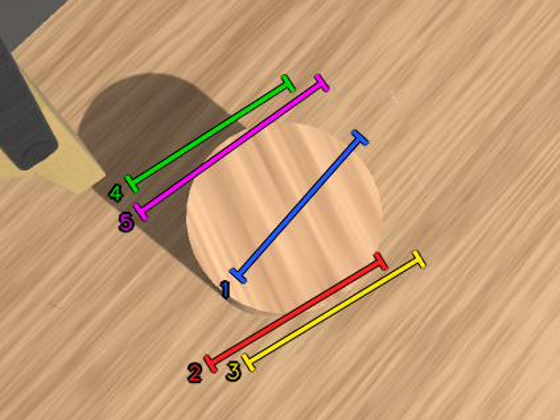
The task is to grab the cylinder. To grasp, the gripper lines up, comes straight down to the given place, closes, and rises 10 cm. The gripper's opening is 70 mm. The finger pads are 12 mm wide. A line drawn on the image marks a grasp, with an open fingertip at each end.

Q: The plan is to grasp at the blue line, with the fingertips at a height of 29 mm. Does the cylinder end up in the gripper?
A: No
